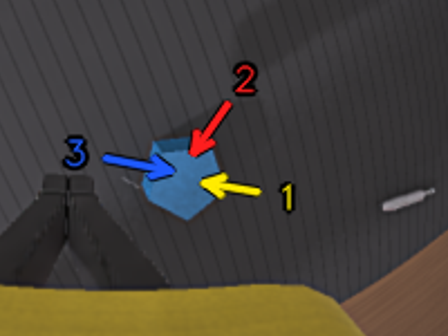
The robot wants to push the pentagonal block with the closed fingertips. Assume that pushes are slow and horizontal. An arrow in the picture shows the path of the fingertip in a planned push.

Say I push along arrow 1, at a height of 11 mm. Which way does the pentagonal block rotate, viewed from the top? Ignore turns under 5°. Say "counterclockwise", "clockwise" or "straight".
straight
